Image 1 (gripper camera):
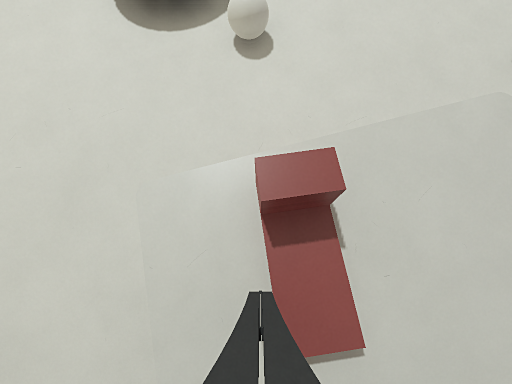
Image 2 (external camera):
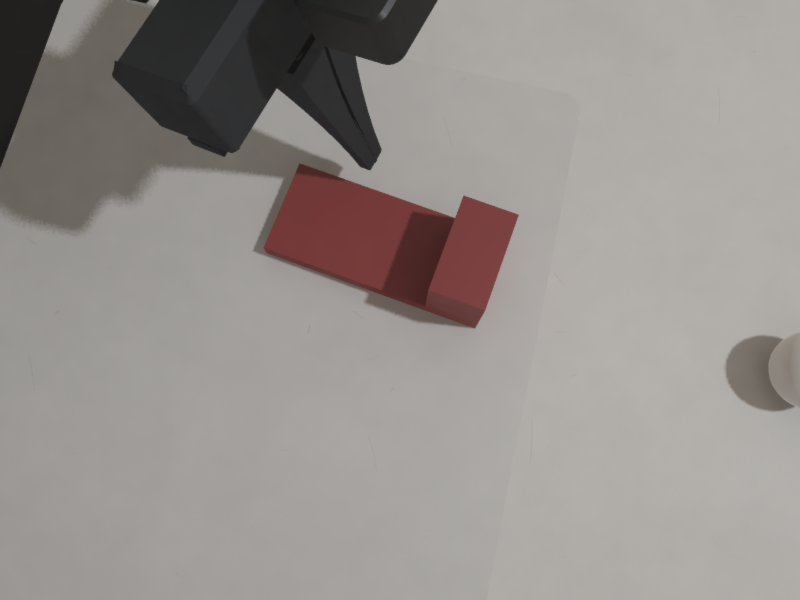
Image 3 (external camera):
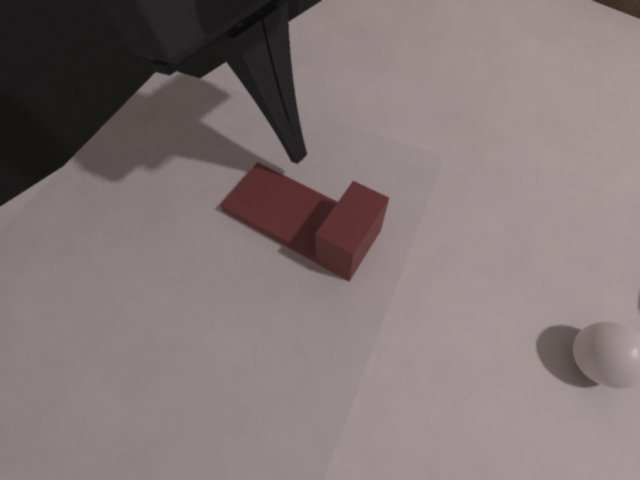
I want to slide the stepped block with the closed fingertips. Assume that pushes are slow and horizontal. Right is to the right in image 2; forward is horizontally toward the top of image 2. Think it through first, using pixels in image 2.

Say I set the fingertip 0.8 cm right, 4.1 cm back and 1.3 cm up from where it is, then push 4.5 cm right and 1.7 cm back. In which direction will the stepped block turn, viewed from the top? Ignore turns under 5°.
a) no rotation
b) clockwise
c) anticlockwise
Center of mass: (422, 252)
Path: (385, 223) to (471, 253)
The line of the push goes through the center of mass.
That leaves almost no lever to turn it.
Answer: a
